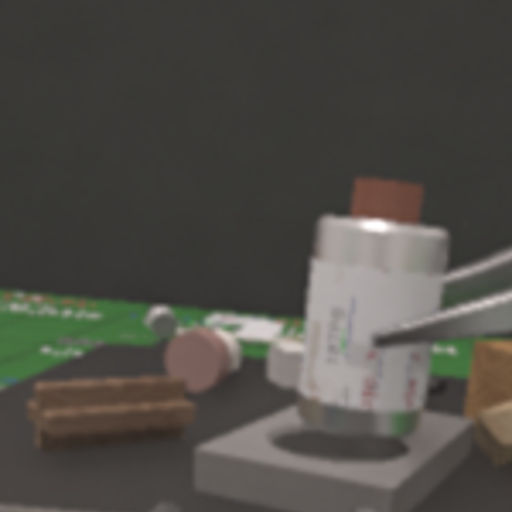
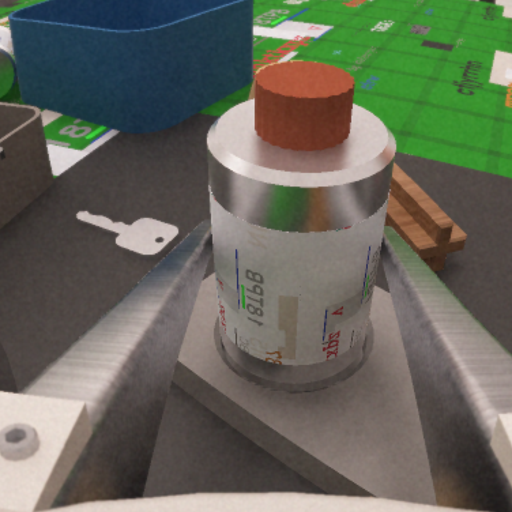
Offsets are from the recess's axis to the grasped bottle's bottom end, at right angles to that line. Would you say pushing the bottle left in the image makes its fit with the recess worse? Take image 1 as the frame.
No
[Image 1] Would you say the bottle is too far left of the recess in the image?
No
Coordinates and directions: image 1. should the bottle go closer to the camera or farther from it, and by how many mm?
closer to the camera, 1.7 mm
